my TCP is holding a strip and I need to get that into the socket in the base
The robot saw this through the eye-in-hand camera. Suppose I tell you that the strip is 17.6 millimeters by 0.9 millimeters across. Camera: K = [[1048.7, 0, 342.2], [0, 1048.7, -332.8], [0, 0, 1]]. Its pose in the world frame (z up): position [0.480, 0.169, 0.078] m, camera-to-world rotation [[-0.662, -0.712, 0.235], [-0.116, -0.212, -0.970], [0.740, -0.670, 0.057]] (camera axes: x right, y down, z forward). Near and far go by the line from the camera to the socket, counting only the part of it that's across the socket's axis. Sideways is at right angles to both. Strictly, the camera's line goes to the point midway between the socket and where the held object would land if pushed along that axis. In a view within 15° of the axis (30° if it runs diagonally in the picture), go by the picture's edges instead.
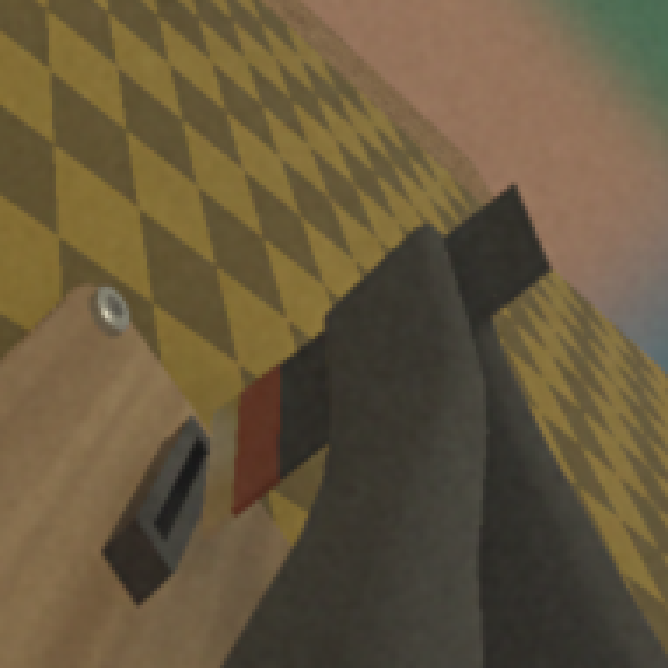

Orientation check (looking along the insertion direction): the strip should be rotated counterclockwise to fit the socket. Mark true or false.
False
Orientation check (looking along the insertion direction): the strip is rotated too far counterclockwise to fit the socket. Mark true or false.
True
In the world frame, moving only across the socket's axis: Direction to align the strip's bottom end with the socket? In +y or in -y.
-y
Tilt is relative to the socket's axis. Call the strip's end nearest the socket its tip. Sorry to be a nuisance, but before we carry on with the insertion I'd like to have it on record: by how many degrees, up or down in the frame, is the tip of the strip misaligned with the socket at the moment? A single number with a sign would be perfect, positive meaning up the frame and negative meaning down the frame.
+5°
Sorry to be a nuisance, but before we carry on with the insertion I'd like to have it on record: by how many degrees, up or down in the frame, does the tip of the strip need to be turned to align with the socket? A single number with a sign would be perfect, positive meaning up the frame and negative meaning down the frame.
-5°
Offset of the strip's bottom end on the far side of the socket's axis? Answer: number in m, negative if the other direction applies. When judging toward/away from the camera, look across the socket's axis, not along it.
-0.004
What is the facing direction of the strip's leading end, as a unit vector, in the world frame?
[0.10, 0.00, -1.00]
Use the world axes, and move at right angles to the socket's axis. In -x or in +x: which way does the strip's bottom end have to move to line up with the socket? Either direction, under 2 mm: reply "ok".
ok
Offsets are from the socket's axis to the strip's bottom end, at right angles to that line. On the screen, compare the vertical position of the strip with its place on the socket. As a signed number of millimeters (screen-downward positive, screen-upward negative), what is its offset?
+1 mm
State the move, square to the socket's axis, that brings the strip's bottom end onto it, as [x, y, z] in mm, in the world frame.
[0.1, -3.7, 0.0]
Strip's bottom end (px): [209, 472]
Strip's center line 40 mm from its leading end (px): [490, 254]
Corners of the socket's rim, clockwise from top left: [198, 438], [208, 452], [166, 541], [155, 525]
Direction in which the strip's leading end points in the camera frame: [-0.80, 0.60, -0.03]
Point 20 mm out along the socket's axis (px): [311, 364]
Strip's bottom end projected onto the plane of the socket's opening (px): [176, 504]
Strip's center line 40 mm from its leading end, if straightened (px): [468, 225]
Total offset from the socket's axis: 0.004 m
